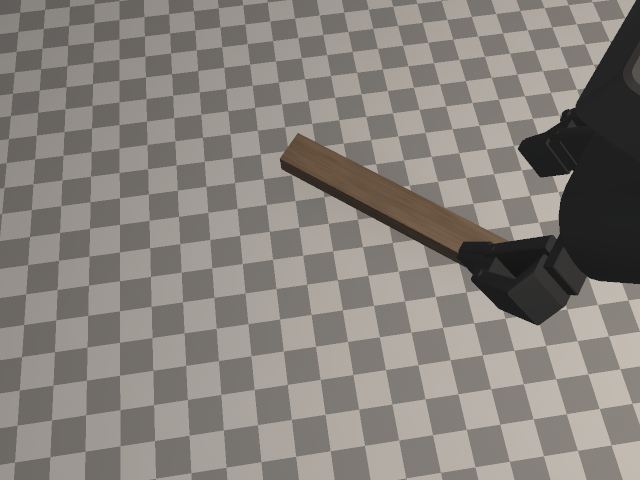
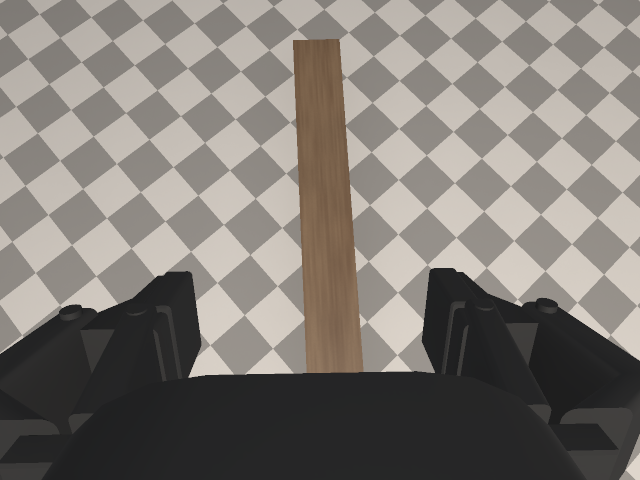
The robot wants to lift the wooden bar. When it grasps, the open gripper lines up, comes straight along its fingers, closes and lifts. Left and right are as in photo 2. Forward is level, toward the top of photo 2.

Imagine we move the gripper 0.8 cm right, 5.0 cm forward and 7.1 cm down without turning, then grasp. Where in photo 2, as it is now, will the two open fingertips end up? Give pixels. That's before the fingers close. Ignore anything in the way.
(259, 215) and (395, 214)

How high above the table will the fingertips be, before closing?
2.4 cm

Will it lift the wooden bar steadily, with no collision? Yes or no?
No

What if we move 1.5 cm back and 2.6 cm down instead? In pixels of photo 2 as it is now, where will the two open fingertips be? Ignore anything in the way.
(215, 358) and (407, 355)

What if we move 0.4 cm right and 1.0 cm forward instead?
(214, 277) and (437, 274)

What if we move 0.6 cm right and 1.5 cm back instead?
(213, 363) and (447, 359)
